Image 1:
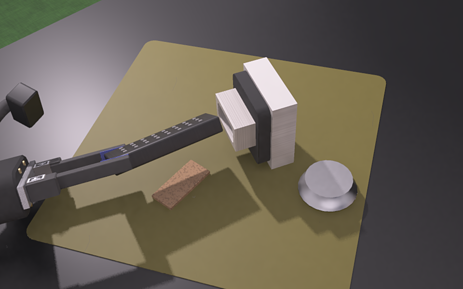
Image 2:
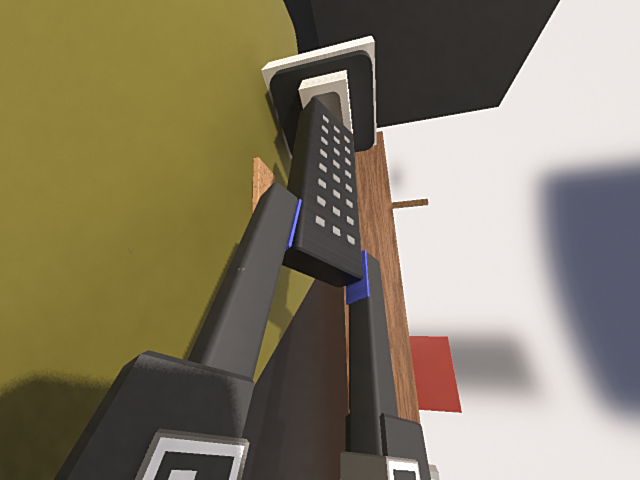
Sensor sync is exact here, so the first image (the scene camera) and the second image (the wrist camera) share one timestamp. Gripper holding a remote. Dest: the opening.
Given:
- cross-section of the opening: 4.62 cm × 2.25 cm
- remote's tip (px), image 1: (214, 121)
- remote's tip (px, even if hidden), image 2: (327, 125)
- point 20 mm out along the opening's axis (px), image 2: (327, 138)
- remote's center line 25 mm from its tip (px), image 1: (193, 130)

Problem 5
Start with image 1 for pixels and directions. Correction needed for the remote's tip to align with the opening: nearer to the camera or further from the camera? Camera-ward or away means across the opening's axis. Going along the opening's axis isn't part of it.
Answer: nearer

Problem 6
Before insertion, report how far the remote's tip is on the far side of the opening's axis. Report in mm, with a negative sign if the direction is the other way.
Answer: 3.6
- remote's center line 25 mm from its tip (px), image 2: (326, 145)

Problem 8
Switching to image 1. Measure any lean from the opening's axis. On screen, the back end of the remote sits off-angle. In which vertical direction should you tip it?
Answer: Up

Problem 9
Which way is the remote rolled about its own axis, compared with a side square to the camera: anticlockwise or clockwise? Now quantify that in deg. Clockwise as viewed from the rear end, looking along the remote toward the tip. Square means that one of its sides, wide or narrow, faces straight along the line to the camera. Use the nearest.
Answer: clockwise, 13°
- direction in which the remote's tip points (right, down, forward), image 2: [0.04, -0.84, 0.55]
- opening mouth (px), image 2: (329, 126)
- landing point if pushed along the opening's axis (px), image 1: (223, 119)
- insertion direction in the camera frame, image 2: [0.08, -0.75, 0.66]
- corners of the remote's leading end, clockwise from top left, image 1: (205, 113), (218, 116), (223, 130), (210, 126)
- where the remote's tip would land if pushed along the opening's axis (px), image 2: (328, 119)

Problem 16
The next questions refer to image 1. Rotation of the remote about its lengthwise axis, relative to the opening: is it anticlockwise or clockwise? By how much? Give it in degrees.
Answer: anticlockwise, 35°
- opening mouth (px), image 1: (225, 122)
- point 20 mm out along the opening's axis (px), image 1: (207, 127)

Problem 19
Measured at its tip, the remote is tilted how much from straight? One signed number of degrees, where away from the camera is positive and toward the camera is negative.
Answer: +6°

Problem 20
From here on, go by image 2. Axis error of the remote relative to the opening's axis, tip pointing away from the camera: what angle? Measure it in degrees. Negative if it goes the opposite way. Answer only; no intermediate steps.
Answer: -8
